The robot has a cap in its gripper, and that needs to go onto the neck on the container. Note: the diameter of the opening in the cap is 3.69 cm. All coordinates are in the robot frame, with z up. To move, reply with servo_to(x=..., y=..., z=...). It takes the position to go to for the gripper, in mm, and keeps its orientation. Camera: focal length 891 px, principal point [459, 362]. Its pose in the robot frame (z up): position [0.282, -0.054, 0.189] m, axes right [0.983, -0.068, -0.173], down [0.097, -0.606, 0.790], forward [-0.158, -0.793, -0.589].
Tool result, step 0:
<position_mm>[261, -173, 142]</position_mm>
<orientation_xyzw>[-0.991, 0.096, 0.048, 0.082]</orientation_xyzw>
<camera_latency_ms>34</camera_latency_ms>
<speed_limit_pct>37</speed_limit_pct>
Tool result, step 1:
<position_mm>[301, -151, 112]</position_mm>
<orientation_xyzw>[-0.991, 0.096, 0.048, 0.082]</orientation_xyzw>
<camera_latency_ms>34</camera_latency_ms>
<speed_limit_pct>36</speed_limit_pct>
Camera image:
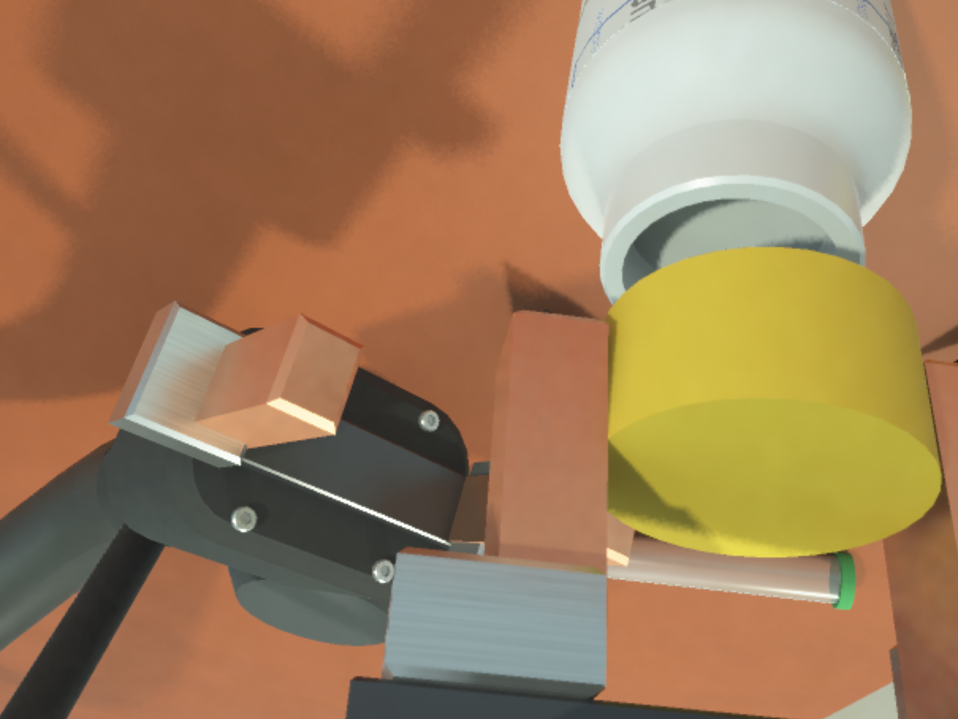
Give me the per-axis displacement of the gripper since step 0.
[40, 22, -30]

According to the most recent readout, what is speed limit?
36%

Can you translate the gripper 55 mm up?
servo_to(x=301, y=-151, z=167)

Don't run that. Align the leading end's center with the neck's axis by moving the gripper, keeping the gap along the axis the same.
servo_to(x=298, y=-148, z=112)
